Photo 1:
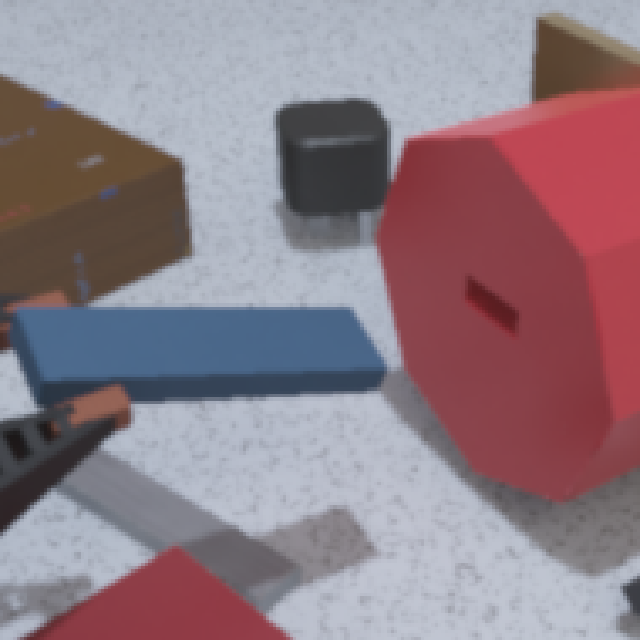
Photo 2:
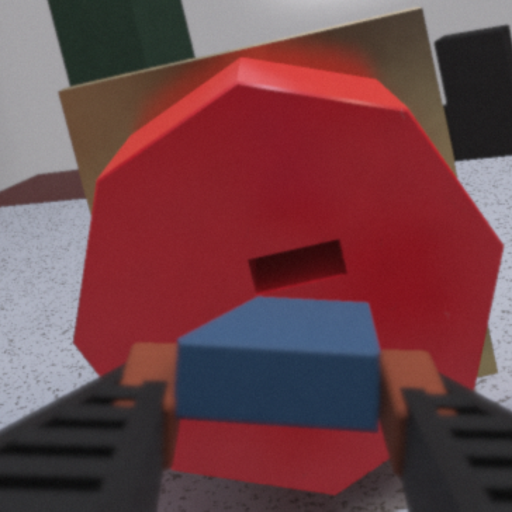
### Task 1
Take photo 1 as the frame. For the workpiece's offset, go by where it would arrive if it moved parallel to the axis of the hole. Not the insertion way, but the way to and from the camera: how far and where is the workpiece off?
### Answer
3 mm too close to the camera

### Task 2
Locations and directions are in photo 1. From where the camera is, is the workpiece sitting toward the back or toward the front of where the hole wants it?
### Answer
front

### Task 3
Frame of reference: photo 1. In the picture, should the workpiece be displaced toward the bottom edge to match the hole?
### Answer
Yes

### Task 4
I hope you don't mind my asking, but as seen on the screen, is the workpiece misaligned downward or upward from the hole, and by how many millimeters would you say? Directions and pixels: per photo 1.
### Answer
Upward, 1 mm

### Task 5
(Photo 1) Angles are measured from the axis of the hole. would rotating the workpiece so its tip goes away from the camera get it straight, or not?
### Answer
no

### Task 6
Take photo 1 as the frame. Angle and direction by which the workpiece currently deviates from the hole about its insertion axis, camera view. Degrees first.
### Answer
15° clockwise

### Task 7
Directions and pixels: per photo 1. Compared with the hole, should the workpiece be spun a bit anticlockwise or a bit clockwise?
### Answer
anticlockwise

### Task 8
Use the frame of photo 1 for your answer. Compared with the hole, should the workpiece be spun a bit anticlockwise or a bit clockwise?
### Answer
anticlockwise

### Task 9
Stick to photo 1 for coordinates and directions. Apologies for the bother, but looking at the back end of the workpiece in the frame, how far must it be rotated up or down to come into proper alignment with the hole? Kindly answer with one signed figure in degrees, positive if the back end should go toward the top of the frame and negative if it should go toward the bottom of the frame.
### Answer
-15°

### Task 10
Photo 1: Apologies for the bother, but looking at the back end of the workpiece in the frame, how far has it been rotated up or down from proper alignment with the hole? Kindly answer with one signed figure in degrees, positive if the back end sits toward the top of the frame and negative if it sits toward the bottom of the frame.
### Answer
+15°

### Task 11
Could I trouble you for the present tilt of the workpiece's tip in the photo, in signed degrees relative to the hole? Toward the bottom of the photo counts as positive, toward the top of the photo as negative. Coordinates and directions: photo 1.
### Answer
+15°
